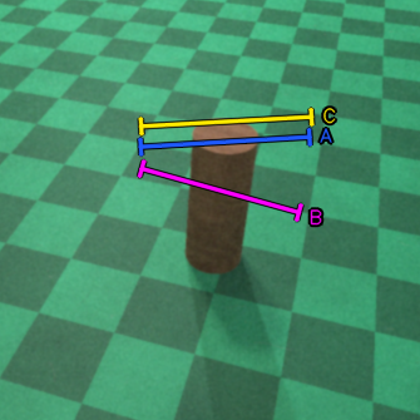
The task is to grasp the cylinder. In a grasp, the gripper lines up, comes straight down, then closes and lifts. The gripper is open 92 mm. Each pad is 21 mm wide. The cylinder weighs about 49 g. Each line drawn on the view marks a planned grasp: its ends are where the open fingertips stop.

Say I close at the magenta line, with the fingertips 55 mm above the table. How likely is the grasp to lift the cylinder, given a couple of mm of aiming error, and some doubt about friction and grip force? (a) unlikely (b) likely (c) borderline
b
